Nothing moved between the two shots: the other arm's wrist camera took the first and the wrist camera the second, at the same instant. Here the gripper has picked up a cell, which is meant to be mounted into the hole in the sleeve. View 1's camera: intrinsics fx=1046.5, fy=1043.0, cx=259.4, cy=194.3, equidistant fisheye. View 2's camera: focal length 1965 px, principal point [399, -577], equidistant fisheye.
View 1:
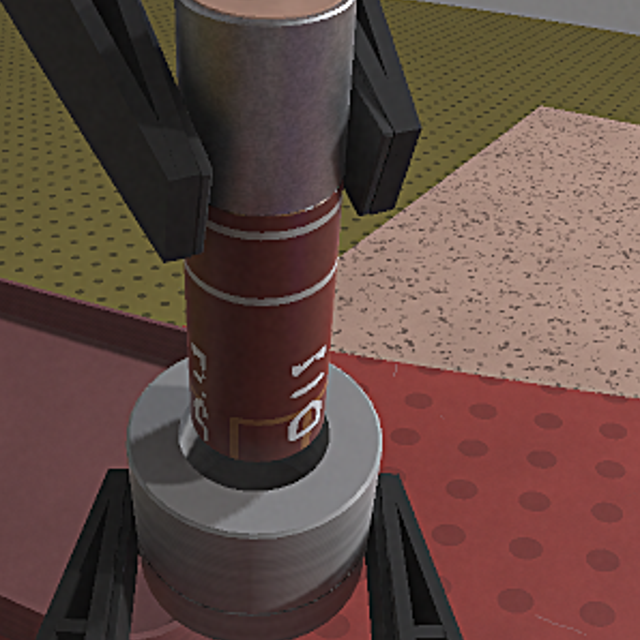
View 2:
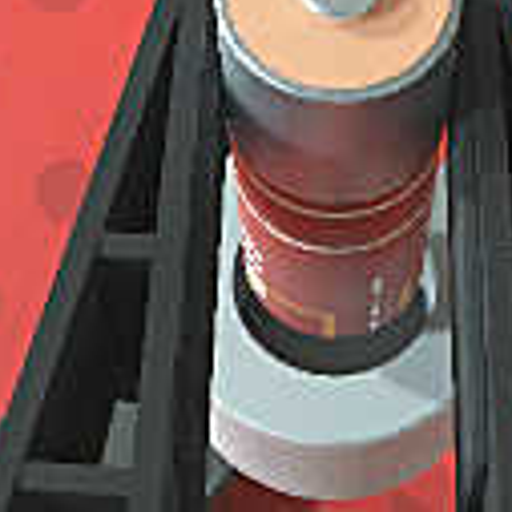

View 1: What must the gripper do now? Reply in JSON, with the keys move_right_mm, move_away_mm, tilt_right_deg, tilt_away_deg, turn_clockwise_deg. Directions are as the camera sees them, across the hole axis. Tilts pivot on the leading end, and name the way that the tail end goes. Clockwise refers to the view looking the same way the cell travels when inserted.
{"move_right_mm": -0.3, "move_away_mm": 0.8, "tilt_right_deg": 0, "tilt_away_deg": 0, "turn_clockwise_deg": 0}

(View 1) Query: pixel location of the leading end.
[257, 412]

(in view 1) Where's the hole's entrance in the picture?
[254, 431]

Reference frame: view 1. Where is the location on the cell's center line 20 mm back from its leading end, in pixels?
[260, 272]

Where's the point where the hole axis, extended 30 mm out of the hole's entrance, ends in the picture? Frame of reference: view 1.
[257, 218]

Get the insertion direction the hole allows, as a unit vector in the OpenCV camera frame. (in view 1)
[-0.01, 0.80, 0.60]

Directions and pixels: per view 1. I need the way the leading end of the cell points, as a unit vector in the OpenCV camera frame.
[-0.01, 0.80, 0.60]

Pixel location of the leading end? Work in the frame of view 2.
[334, 254]

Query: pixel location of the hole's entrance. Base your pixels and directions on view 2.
[334, 280]

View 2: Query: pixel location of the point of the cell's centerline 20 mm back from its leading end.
[335, 168]

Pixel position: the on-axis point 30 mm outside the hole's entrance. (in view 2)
[336, 150]

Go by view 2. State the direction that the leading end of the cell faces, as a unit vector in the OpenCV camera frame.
[-0.03, 0.67, 0.74]

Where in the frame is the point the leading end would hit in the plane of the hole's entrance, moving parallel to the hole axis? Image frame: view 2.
[334, 270]

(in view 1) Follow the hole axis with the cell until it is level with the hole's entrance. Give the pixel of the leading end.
[257, 437]
